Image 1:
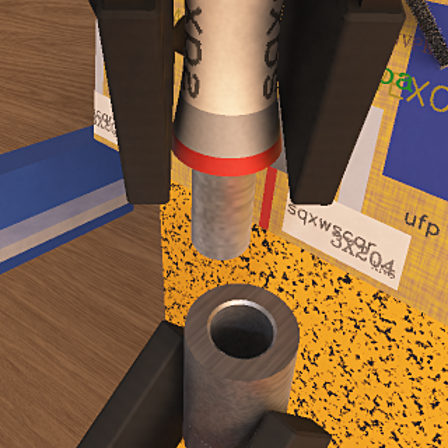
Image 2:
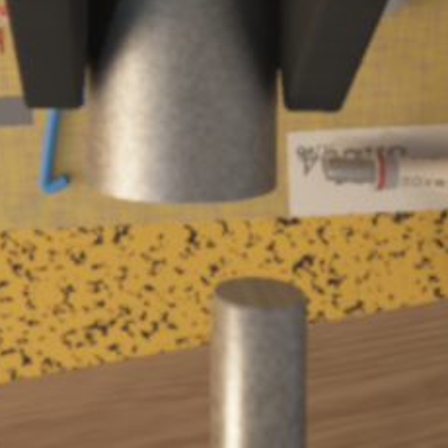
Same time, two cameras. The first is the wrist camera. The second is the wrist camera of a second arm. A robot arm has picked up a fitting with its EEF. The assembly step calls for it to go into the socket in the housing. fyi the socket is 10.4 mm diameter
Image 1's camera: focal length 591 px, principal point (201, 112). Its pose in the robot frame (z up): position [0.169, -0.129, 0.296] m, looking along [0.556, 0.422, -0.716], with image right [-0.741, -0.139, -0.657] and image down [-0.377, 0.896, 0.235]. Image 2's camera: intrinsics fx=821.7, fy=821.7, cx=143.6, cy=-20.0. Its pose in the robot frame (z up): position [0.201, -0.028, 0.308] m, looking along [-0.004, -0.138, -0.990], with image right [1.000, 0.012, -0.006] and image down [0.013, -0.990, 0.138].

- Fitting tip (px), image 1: (220, 239)
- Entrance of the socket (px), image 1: (241, 328)
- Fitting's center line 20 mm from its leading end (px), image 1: (225, 138)
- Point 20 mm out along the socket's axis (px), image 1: (250, 238)
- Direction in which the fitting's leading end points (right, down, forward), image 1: [-0.02, 0.84, 0.54]
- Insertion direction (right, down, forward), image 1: [-0.03, 0.84, 0.54]
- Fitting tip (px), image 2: (259, 291)
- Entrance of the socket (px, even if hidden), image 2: (180, 180)
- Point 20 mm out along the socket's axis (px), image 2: (177, 389)
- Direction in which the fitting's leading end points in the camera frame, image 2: [0.01, -1.00, 0.03]
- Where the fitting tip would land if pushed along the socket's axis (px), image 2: (260, 174)
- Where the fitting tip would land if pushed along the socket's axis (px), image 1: (217, 288)

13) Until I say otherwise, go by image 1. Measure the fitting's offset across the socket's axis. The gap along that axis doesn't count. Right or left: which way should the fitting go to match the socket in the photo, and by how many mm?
Right, 5 mm

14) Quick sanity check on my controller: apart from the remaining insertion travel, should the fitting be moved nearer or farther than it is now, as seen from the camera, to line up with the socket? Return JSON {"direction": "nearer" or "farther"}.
{"direction": "nearer"}

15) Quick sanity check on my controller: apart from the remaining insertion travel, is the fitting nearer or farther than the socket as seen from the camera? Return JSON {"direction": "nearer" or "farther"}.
{"direction": "farther"}

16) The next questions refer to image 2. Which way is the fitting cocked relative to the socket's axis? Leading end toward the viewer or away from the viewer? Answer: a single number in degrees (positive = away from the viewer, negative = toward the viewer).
0
